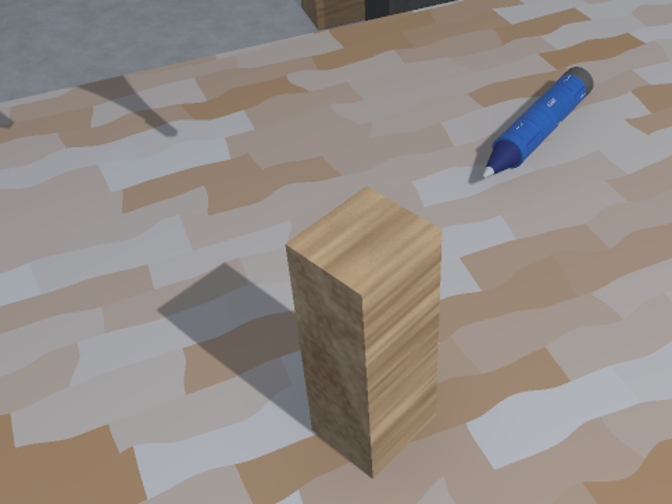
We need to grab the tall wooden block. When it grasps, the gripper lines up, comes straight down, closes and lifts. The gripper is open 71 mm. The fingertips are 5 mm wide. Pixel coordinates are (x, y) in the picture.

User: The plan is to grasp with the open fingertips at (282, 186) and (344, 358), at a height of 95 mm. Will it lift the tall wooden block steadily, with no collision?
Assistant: No.
